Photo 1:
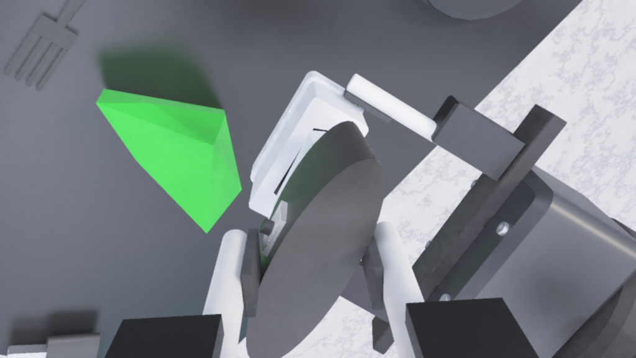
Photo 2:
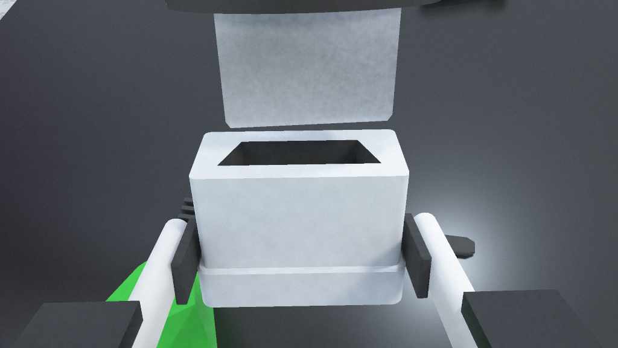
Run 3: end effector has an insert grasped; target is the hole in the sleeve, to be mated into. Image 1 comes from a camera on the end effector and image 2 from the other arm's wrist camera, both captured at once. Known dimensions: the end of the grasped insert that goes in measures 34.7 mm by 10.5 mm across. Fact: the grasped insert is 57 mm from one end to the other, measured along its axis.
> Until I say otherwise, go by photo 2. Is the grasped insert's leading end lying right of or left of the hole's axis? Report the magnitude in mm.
2.0 mm right
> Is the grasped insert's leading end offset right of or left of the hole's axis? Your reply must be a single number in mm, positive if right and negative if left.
2.0
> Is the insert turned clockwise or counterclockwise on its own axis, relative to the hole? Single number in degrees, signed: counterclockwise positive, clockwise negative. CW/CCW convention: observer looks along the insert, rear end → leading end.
4
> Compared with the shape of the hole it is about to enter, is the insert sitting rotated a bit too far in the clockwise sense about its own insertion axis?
No
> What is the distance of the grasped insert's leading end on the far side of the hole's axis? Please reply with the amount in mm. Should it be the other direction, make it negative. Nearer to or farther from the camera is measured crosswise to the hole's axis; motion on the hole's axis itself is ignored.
1.6
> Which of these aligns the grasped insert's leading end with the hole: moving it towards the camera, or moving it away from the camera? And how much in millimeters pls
1.6 mm towards
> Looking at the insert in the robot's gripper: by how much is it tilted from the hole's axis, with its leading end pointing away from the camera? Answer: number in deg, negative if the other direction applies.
0
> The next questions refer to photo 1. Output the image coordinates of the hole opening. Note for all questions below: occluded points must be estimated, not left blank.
(307, 168)
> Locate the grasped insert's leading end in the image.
(306, 171)
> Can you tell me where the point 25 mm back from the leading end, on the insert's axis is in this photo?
(308, 205)
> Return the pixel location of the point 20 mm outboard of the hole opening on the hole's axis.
(308, 193)
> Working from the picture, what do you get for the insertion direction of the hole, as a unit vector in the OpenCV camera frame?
[-0.04, -0.40, 0.92]
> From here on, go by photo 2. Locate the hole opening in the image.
(299, 152)
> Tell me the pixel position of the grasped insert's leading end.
(307, 114)
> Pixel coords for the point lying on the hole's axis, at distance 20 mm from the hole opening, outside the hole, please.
(297, 65)
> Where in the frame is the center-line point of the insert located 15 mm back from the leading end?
(306, 46)
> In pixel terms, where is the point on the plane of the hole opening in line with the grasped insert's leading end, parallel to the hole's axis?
(308, 148)
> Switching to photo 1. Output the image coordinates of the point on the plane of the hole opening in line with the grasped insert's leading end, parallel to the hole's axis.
(306, 161)
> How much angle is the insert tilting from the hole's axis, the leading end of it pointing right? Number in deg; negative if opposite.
0
